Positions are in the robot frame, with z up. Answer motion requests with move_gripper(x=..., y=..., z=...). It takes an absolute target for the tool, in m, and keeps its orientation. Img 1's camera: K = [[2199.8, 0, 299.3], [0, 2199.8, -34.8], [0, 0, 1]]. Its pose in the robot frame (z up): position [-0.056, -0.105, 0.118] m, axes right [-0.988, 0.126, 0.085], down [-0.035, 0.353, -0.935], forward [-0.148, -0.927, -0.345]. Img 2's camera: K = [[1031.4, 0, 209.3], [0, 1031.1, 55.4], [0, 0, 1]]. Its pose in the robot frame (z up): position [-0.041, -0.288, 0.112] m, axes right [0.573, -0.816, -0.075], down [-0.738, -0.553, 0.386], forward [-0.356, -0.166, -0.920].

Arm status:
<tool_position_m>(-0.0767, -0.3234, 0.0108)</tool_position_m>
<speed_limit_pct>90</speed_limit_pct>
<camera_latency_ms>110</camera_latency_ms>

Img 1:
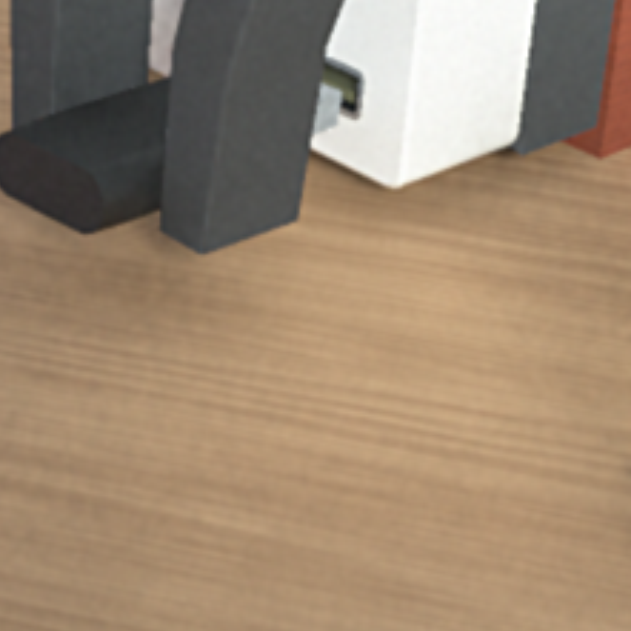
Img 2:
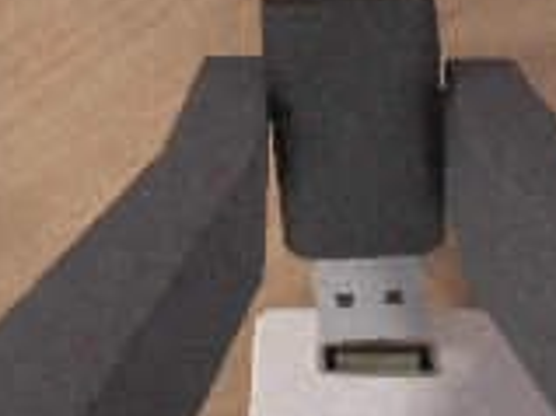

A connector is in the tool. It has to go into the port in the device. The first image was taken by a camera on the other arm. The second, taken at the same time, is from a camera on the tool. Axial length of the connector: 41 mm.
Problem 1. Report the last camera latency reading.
110 ms
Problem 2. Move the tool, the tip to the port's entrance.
move_gripper(x=-0.0793, y=-0.3264, z=0.0113)
